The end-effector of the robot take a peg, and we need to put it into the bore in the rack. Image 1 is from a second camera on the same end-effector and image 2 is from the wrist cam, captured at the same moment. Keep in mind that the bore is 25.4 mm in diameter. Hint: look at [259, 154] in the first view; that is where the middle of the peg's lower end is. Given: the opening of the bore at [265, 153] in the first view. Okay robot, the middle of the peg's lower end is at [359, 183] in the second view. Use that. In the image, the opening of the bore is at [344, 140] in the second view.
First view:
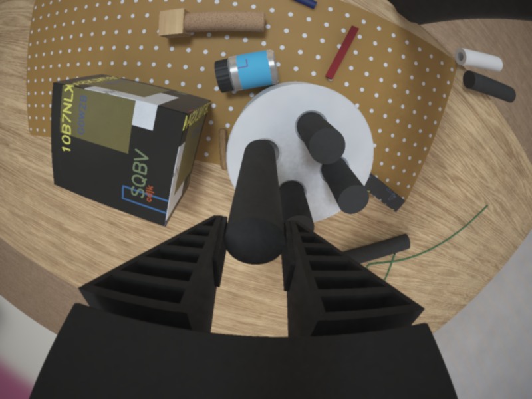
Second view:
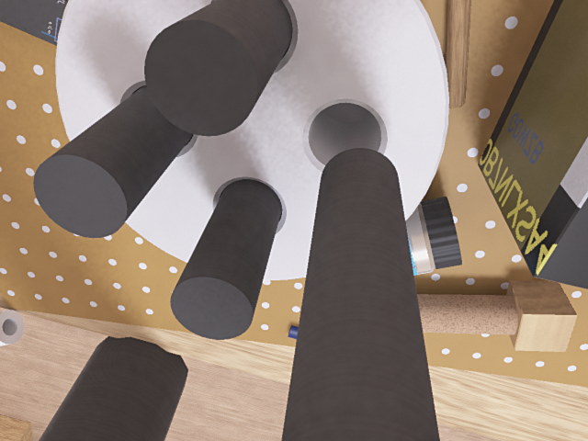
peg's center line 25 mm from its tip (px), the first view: [258, 166]
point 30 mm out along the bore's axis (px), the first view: [265, 166]
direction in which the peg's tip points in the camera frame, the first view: [0.00, -0.50, 0.87]
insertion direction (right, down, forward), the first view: [0.00, -0.50, 0.87]
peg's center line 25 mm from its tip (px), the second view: [359, 227]
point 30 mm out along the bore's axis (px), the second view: [341, 180]
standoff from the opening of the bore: 20.2 mm
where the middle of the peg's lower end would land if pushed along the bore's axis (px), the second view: [359, 156]
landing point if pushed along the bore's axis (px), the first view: [259, 146]
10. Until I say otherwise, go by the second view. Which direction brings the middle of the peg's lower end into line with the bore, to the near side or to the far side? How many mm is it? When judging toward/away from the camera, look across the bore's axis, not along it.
near side, 6.1 mm
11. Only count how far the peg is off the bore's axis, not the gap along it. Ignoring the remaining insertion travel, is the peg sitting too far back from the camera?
Yes.
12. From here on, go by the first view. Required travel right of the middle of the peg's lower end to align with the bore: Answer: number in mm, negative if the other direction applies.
4.6
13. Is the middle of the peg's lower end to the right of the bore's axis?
no
